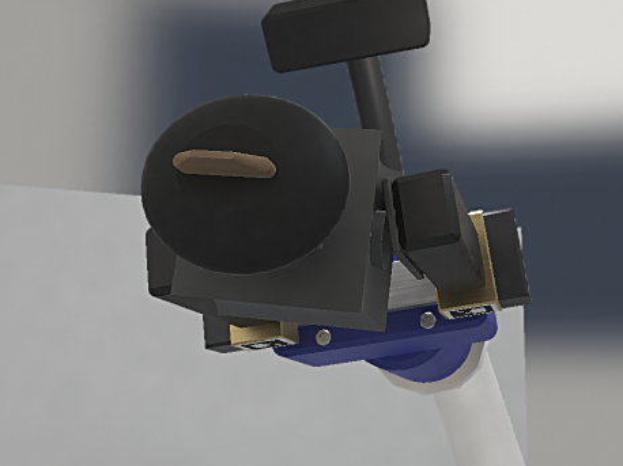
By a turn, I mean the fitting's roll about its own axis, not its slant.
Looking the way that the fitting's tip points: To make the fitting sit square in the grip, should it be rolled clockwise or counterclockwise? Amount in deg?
clockwise, 14 deg
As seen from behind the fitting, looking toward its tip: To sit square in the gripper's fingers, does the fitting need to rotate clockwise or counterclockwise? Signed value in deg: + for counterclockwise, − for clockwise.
-14
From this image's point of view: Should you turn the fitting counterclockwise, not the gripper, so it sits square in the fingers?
yes
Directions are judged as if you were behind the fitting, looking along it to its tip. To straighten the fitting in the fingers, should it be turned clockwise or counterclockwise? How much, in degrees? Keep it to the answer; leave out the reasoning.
clockwise, 14 deg
